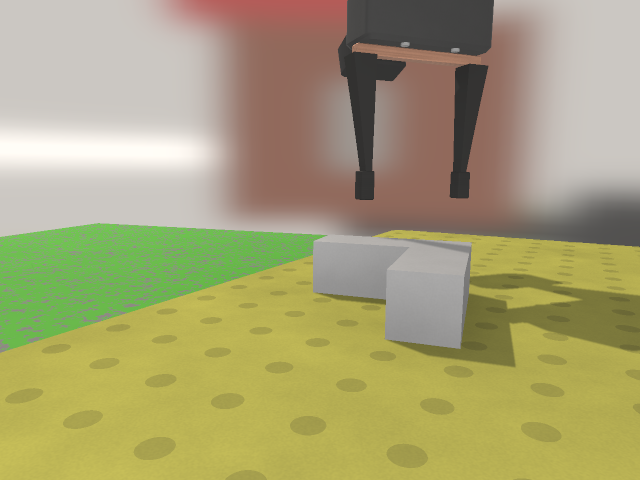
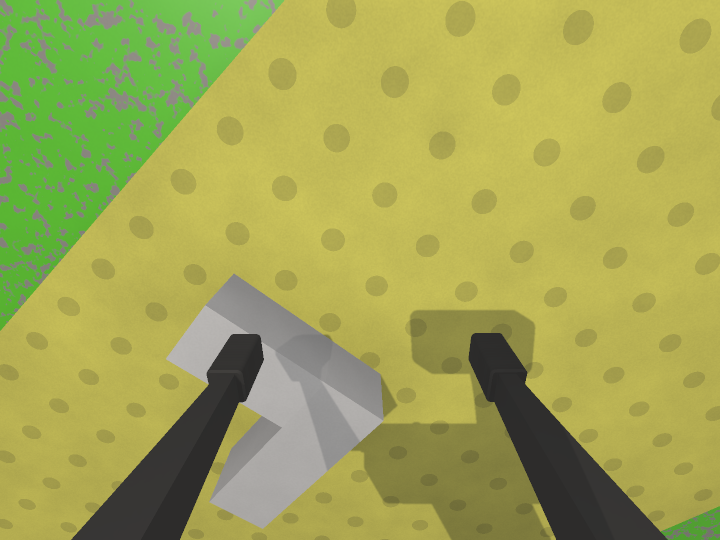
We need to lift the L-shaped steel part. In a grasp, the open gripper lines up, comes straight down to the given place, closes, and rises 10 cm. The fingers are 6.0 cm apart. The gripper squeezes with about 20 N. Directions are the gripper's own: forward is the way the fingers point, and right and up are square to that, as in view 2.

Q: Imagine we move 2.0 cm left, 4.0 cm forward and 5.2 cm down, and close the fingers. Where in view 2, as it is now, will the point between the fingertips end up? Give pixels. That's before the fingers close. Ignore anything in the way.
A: (321, 393)

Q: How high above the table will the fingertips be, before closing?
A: 1.0 cm

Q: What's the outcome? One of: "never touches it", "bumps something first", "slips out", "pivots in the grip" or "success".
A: success

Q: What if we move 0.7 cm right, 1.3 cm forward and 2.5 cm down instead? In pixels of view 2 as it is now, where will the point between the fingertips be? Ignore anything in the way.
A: (385, 385)

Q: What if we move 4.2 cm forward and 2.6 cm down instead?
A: (365, 340)

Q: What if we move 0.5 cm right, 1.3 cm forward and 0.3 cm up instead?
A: (380, 315)
